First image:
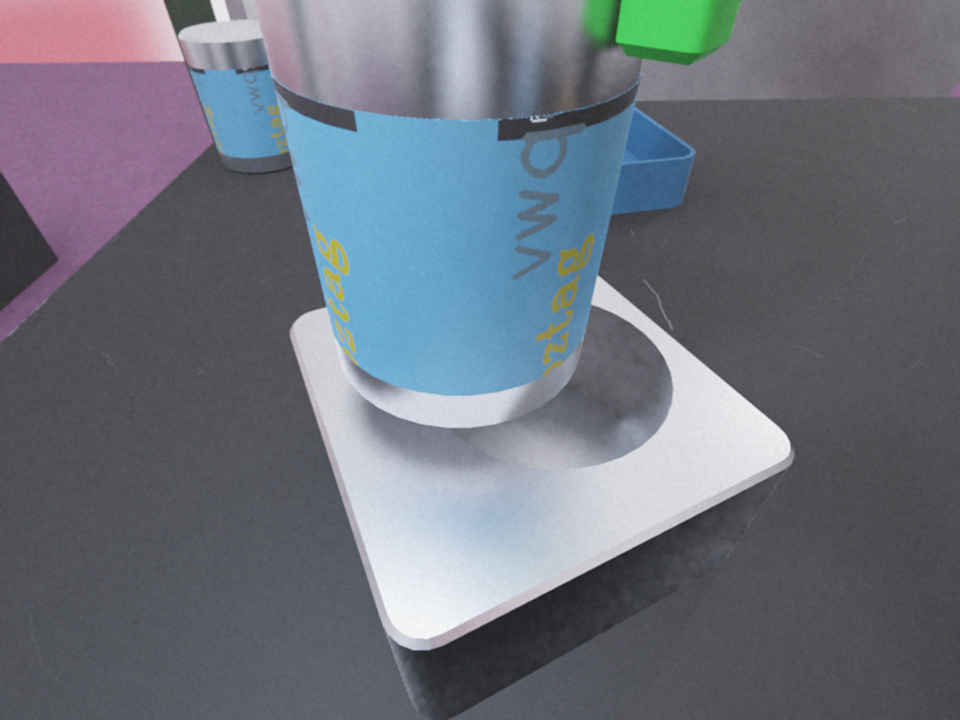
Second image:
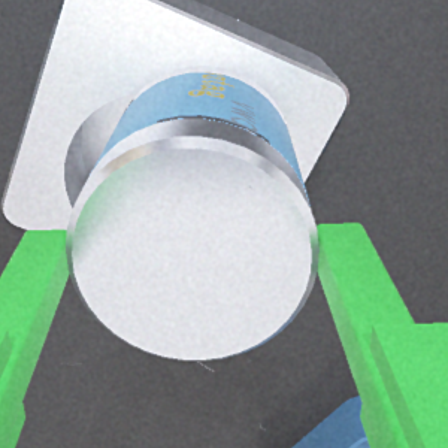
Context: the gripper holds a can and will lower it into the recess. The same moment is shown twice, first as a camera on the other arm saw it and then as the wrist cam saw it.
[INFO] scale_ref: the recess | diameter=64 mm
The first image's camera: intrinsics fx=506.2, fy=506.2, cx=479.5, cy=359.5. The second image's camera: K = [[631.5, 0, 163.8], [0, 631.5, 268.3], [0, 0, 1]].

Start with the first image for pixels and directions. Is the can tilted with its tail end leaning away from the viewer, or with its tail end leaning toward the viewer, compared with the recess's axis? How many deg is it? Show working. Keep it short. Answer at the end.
If it were straight, the can would be seen about 50° from end-on
It's seen about 48° from end-on
Its tail end leans 50 - 48 = 2° toward the viewer, so its leading end points away from the viewer
Final answer: Toward, 2 degrees
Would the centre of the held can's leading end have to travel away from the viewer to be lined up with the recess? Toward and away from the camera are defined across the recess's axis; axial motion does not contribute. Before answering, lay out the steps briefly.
The first image: leading end at (460,339), recess at (546,367)
The second image: leading end at (201,154), recess at (150,180)
Let g be the gap along the axis, d the offset away from the first image's camera, and s the offset to the right in the first image
s ≈ -22.4 mm
In the first image it looks 4.9 mm out along the axis: 0.73 g + 0.68 d + 0.08 s = 4.9
In the second image it looks 15.8 mm across the axis (right is positive): 0.76 d - 0.65 s = 15.8
Solving: g = 7.6 mm, d = 1.6 mm
Final answer: No
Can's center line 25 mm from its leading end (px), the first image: (459,254)
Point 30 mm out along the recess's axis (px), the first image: (556,269)
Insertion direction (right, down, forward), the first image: [0.01, 0.74, 0.68]
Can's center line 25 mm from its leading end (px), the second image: (198,180)
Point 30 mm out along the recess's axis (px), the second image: (144,213)
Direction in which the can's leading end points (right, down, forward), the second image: [0.09, -0.48, 0.87]
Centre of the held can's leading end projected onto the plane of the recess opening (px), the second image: (201,147)
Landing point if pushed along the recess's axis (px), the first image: (461,360)
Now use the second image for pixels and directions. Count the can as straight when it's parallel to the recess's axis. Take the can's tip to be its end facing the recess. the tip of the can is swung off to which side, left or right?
right
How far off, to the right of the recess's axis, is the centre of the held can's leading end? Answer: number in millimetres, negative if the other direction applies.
17.4
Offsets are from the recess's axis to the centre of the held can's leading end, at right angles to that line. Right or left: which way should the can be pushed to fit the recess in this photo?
It should be pushed to the left.
